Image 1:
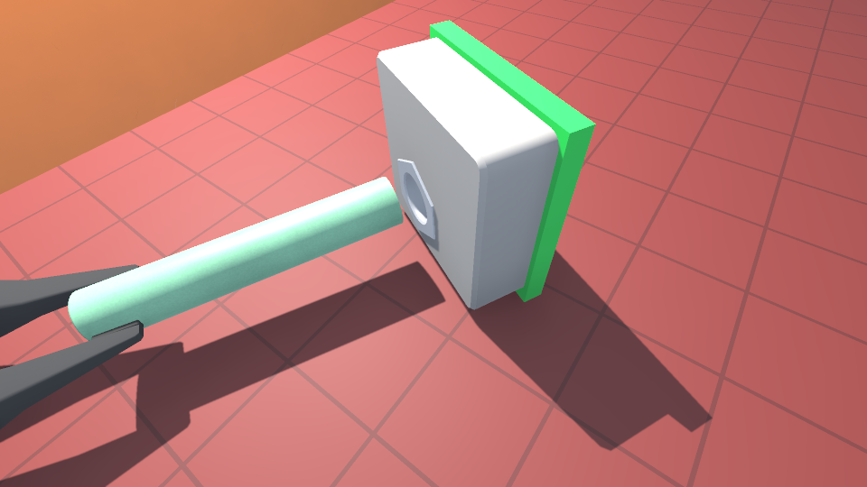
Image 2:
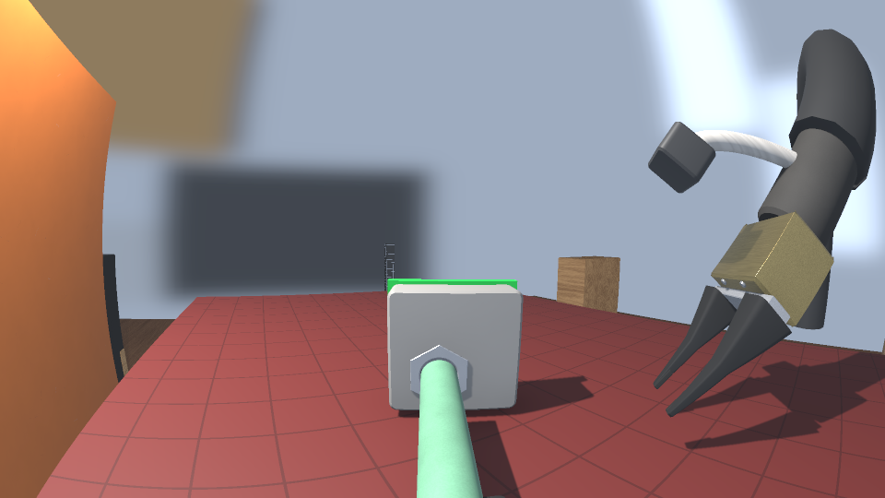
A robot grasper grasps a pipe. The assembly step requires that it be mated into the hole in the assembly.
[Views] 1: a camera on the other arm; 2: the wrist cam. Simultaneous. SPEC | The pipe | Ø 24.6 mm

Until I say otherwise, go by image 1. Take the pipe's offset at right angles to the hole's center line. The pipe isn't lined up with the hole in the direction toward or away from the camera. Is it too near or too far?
Too near

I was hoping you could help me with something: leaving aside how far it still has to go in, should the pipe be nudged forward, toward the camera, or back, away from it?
back

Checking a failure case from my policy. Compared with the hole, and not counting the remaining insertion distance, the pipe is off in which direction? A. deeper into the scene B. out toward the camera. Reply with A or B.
B

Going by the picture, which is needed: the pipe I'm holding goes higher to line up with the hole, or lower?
lower

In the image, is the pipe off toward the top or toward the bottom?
Top

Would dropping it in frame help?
Yes
